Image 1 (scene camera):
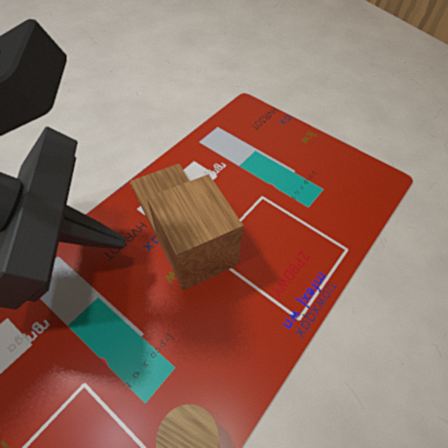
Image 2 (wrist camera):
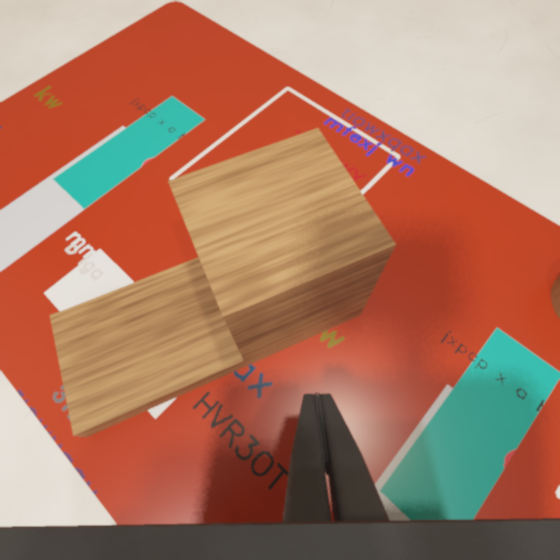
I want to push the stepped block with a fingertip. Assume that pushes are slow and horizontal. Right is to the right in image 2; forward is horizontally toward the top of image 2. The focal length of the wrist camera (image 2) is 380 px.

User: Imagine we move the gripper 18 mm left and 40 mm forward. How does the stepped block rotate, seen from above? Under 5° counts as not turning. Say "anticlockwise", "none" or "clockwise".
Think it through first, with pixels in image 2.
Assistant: The push goes from (317, 398) to (265, 292).
In image 2, it goes mostly up.
The center of mass is at (254, 273). Projected to the push's height, it's at (250, 256).
The push's line passes through the center of mass.
Pushing up, through the center of mass, slides it with almost no turn.
Answer: none
